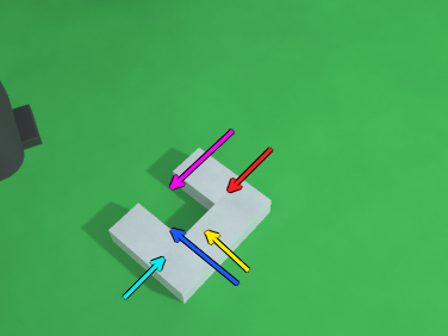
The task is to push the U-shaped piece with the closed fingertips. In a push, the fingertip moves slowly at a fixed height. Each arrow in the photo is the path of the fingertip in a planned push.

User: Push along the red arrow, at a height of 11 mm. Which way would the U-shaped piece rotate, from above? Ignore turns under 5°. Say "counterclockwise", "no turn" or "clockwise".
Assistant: no turn
